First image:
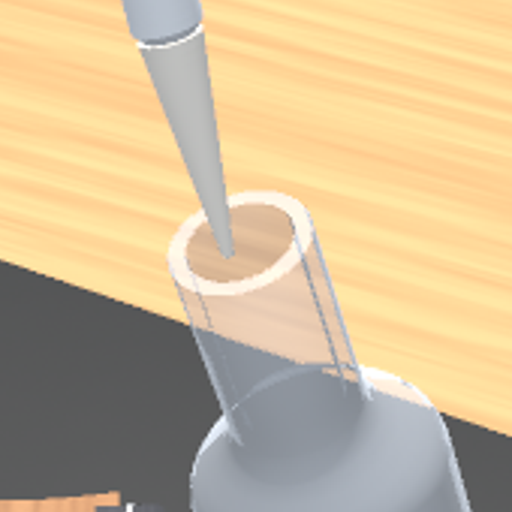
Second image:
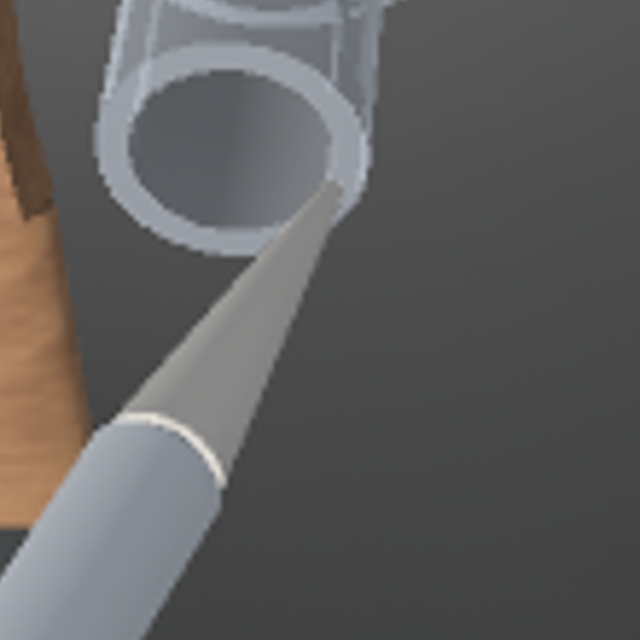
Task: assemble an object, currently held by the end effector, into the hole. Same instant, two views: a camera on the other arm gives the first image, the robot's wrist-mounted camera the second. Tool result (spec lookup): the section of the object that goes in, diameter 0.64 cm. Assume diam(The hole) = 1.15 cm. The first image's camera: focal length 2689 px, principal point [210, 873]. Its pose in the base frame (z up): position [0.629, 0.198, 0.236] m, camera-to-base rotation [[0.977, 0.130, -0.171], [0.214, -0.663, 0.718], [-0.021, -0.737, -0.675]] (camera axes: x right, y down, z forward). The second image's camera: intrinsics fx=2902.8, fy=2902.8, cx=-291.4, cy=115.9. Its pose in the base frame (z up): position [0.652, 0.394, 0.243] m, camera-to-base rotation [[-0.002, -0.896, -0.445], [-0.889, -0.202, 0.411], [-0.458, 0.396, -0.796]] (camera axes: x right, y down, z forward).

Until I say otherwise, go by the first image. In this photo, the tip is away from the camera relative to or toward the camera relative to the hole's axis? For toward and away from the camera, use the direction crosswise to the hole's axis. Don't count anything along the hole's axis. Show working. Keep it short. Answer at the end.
The first image: tip at [228, 255], hole at [239, 242]
The second image: tip at [333, 188], hole at [230, 152]
Let g be the gap along the axis, d the offset away from the first image's camera, and s the offset to the right in the first image
s ≈ -1.5 mm
In the first image it looks -0.8 mm out along the axis: 0.78 g + 0.63 d = -0.8
In the second image it looks 5.8 mm across the axis (right is positive): -0.89 d - 0.46 s = 5.8
Solving: g = 3.6 mm, d = -5.7 mm
Answer: Toward
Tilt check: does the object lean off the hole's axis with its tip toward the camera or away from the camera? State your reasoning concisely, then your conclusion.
Tip at [228, 255]
20 mm back along its center line: [176, 59]
If it were straight, that would be at [171, 93]
The difference has a component of 39.5 px away from the camera
At about 6.43 px/mm, that's 39.5 / 6.43 = 6.1 mm
Its tail end leans asin(6.1 / 20) = 18° that way, so its tip points toward the camera
Answer: Toward
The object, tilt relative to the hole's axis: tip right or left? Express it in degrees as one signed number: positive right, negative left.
-4
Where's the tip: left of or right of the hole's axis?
Left
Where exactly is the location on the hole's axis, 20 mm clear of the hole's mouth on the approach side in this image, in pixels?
[184, 83]
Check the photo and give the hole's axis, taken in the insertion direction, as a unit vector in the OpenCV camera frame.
[0.27, 0.57, 0.78]
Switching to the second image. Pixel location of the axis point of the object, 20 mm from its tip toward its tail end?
[182, 430]
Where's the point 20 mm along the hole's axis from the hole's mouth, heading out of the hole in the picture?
[195, 394]
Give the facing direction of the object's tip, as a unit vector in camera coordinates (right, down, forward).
[0.51, -0.59, 0.62]
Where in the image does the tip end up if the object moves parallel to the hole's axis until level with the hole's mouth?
[337, 148]
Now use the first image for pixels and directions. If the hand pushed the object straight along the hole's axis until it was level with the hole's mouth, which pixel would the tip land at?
[238, 282]
